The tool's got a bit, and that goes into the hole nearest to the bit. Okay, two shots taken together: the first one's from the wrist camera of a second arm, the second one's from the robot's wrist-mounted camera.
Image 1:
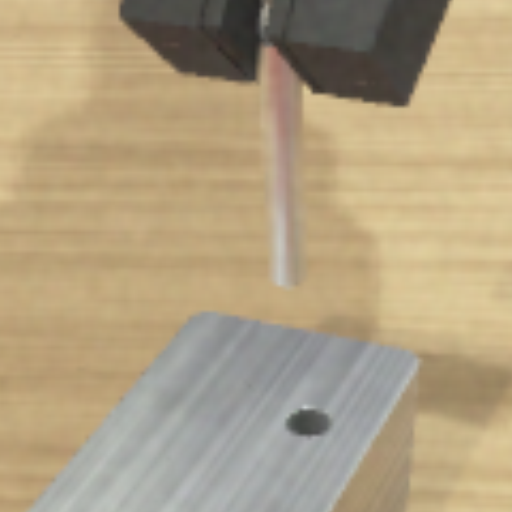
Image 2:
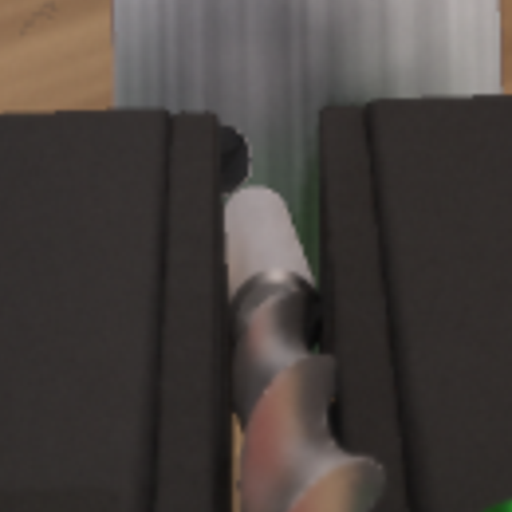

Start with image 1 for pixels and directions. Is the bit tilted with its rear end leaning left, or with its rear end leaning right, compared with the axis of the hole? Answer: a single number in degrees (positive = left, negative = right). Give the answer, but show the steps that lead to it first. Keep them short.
Leading end at (288, 278)
20 mm back along its center line: (282, 132)
If it were straight, that would be at (291, 125)
The difference has a component of 8.5 px left
At about 8.63 px/mm, that's 8.5 / 8.63 = 1.0 mm
Its rear end leans asin(1.0 / 20) = 3° that way, so its leading end points right
=> 3

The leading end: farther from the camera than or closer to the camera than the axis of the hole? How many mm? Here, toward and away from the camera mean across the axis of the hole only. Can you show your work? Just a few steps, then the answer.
Image 1: leading end at (288, 278), hole at (308, 422)
Image 2: leading end at (255, 219), hole at (215, 160)
Let g be the gap along the axis, d the offset away from image 1's camera, and s the offset to the right in image 1
s ≈ -3.0 mm
In image 1 it looks 17.9 mm out along the axis: 0.82 g + 0.57 d + 0.01 s = 17.9
In image 2 it looks 4.1 mm out along the axis: 0.21 g + 0.89 d + 0.4 s = 4.1
Solving: g = 21.2 mm, d = 1.0 mm
=> 1.0 mm farther

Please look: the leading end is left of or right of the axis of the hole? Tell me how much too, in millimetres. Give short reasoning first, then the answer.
Leading end at (288, 278), hole at (308, 422)
Gap along the axis ≈ 21.0 mm
Pushed straight in, it lands at (286, 417)
Its miss has a component of 22.5 px left
Scale that way ≈ 7.47 px/mm
Offset = 22.5 / 7.47 = 3.0 mm
=> 3.0 mm left

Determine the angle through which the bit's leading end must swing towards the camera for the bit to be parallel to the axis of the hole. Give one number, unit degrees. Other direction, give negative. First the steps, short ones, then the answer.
If it were straight, the bit would be seen about 61° from end-on
It's seen about 56° from end-on
Its rear end leans 61 - 56 = 5° closer to the camera, so its leading end points farther from the camera
=> 5
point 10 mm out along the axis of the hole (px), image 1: (310, 358)
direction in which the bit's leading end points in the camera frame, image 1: [0.11, 0.68, 0.72]
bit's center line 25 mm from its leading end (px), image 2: (270, 291)
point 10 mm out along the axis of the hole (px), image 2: (214, 186)
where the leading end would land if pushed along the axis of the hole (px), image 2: (251, 158)

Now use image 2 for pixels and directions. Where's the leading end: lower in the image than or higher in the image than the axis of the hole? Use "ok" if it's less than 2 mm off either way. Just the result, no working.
ok
